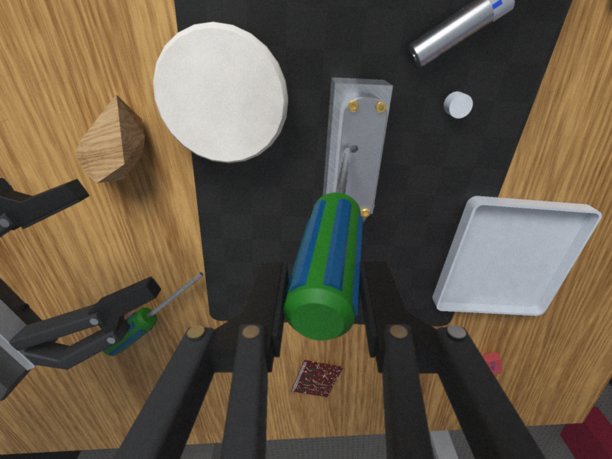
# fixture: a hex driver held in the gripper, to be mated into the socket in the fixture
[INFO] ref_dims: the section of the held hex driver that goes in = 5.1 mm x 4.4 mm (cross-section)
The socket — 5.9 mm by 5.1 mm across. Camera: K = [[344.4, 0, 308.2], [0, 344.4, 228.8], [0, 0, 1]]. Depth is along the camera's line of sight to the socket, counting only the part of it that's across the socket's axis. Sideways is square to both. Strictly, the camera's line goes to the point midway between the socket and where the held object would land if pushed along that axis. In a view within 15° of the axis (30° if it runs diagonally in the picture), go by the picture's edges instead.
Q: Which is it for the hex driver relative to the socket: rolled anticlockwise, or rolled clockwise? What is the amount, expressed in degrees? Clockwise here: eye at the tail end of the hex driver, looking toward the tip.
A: Unclear from this view: somewhere between 15 degrees clockwise and 18 degrees anticlockwise. A closer look or another angle would help.
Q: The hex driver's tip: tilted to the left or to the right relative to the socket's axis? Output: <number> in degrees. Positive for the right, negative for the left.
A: 11
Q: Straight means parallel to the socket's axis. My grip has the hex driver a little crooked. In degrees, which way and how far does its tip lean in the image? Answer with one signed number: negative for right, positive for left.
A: -11°
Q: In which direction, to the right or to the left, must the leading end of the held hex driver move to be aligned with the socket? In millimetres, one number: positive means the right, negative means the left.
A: 4.3
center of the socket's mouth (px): (354, 148)
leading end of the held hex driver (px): (347, 150)
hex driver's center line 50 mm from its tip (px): (342, 182)
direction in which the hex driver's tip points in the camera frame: [0.16, -0.54, 0.83]
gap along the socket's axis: 3.7 mm
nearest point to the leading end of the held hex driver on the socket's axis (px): (354, 150)
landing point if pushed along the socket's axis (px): (347, 149)
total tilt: 11 degrees
